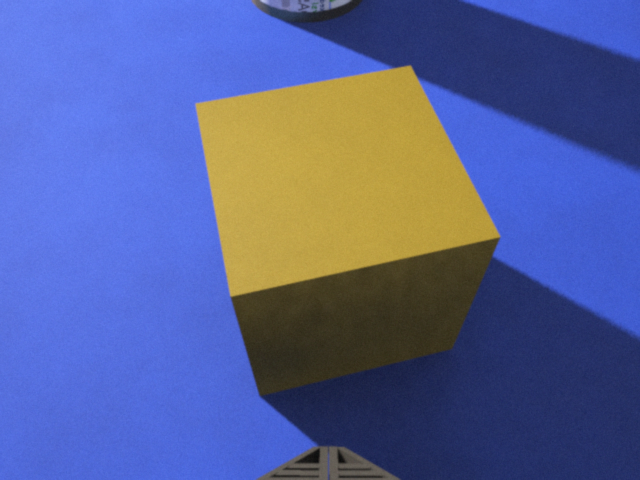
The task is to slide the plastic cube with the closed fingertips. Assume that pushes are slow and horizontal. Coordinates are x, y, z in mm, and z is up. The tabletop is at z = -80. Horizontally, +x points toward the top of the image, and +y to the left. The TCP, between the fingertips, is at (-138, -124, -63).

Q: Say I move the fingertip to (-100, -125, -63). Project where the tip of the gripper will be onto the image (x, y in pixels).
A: (330, 306)

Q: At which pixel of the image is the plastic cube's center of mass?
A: (333, 235)

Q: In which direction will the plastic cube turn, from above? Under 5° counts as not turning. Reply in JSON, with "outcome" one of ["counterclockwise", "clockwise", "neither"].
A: {"outcome": "neither"}
